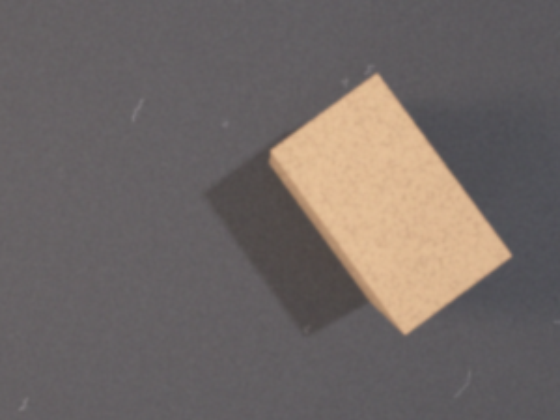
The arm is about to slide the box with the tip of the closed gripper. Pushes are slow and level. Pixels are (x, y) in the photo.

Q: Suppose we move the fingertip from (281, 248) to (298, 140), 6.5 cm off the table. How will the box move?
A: It slides, and turns clockwise by about 20° (seen from above).
